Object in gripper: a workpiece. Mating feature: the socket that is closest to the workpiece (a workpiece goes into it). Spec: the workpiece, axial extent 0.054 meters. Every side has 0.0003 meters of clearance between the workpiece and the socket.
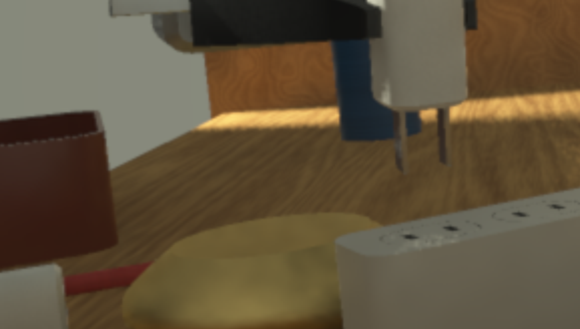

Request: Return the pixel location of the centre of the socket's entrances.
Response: (430, 232)

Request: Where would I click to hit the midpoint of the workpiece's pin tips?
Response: (424, 168)

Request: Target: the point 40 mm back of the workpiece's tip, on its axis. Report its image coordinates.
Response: (416, 27)

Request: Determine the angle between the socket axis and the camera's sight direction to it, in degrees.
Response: 78°

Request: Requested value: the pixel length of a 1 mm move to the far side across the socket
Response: 0.7

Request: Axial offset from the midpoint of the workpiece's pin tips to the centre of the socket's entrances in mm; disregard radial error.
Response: 20.4 mm

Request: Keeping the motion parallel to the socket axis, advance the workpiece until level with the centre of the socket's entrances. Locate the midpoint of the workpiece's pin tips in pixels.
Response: (431, 238)

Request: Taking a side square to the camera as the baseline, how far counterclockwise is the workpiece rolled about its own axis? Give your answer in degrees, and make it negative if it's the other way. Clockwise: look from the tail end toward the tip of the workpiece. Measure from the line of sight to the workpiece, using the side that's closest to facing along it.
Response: +18

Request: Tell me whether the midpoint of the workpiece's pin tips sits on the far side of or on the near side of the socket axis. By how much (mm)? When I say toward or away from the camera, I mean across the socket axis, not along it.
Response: Hard to tell from this view: somewhere between 14.0 mm to the near side and 2.0 mm to the near side. I'd look again from closer, or from another side.

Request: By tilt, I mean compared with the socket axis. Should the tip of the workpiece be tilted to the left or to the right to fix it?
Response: The tip should be tilted to the right.

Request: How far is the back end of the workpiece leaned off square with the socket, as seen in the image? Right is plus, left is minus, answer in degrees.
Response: 2°

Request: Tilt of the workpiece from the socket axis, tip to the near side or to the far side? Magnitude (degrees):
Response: far side, 5°

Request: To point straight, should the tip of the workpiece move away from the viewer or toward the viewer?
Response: toward
